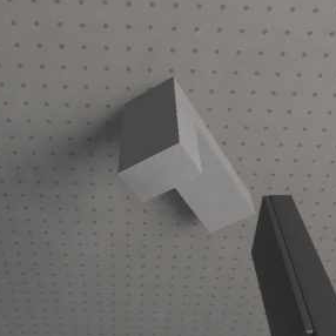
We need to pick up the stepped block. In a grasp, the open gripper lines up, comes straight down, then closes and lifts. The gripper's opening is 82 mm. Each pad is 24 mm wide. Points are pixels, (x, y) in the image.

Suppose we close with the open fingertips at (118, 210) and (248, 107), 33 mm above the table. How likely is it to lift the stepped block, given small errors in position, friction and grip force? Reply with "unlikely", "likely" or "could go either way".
likely
